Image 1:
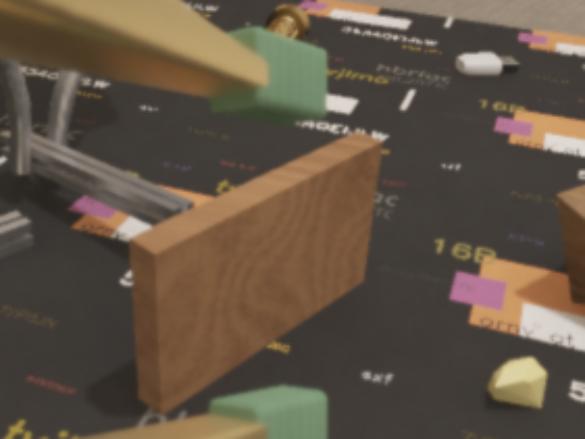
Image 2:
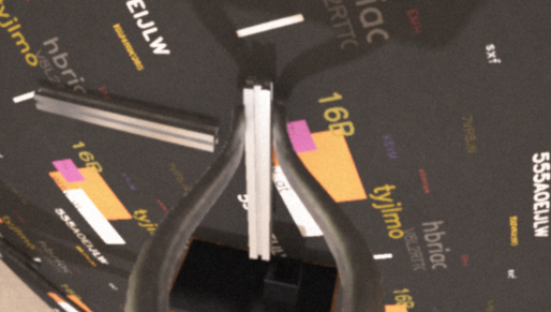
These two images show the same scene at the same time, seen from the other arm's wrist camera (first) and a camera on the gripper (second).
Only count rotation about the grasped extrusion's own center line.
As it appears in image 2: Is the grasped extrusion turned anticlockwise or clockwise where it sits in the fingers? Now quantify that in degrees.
8.9° clockwise
